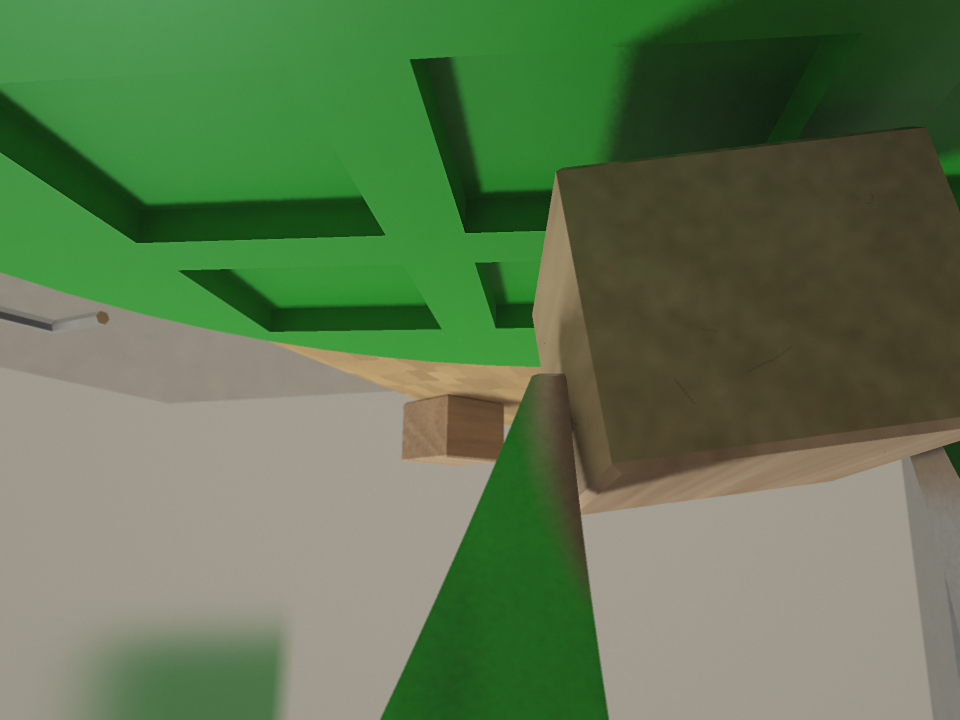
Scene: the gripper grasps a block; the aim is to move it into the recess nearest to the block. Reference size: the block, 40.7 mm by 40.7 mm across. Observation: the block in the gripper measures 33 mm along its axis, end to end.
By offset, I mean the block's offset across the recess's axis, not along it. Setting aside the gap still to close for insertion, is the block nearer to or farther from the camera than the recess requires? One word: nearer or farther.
farther
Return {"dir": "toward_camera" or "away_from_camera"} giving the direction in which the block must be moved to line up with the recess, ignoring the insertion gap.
{"dir": "toward_camera"}
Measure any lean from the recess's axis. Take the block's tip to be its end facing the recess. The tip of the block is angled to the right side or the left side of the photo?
It is angled to the left side.
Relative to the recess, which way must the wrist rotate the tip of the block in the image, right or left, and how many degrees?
Right, 9 degrees
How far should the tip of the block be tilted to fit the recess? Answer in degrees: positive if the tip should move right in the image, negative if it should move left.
+9°
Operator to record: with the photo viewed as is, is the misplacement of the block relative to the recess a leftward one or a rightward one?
Rightward
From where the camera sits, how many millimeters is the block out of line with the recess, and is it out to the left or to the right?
10 mm, to the right
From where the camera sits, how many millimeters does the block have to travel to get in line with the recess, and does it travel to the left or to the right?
10 mm, to the left
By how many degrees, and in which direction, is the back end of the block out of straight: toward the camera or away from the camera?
3°, toward the camera
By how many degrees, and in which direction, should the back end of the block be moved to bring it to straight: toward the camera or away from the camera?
3°, away from the camera
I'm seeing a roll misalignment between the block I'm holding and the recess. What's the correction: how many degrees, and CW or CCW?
6° CCW
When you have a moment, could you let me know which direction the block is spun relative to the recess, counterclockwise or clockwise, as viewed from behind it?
Clockwise
